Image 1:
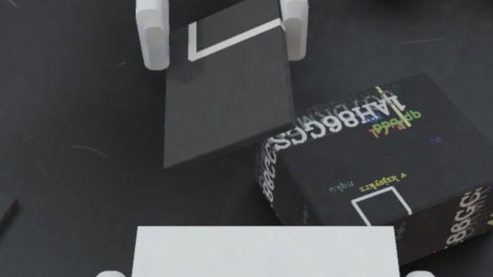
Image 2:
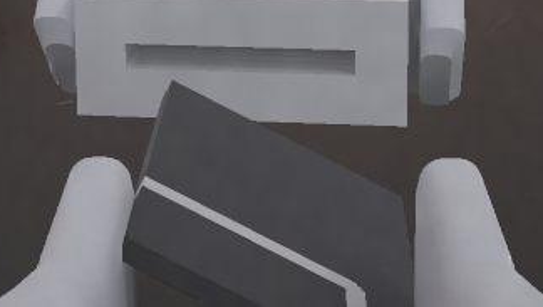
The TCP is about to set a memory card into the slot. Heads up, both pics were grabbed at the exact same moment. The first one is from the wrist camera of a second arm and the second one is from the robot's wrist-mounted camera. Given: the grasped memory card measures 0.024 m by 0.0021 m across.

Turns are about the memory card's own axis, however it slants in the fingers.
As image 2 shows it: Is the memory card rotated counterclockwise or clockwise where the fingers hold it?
Clockwise

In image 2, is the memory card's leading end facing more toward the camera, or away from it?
Away
